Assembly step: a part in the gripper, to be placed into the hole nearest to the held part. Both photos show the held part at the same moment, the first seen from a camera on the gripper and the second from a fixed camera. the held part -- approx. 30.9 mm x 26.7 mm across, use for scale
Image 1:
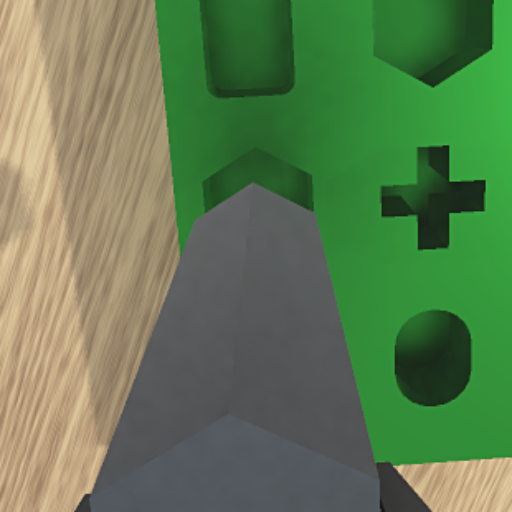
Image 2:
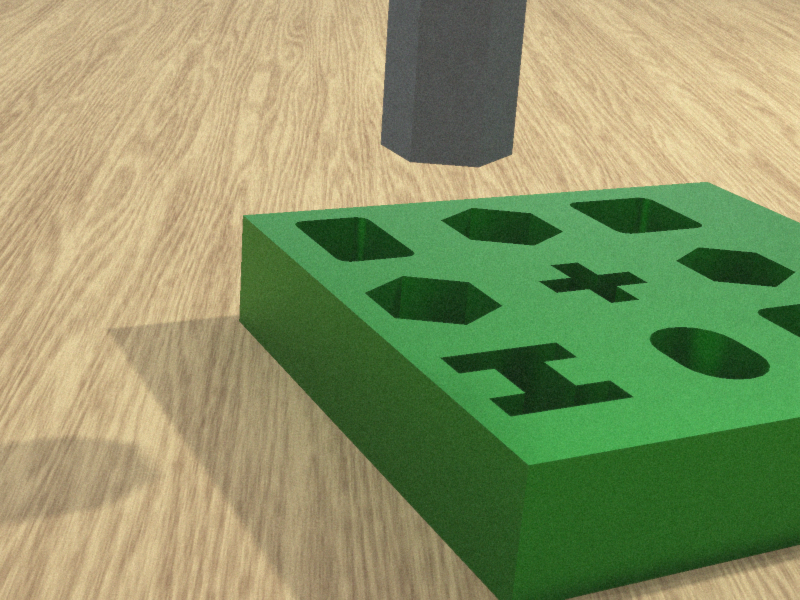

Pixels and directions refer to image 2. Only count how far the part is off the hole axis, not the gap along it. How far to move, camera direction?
1.0 mm away from the camera.
